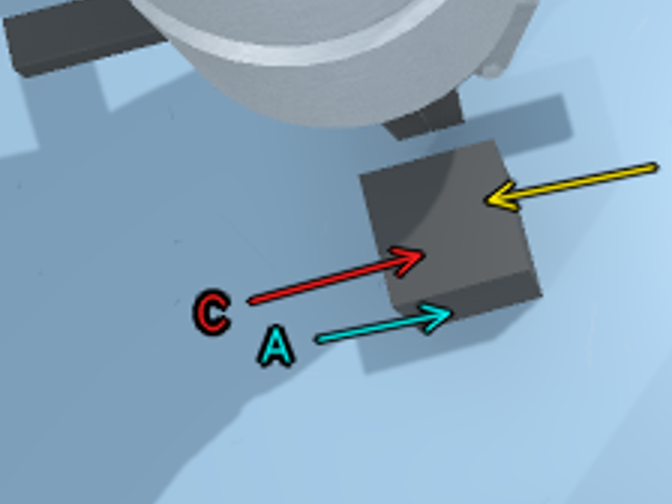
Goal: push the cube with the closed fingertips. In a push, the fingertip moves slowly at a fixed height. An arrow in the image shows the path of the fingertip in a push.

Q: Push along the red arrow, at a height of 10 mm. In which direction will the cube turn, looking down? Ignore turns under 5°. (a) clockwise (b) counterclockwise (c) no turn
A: c
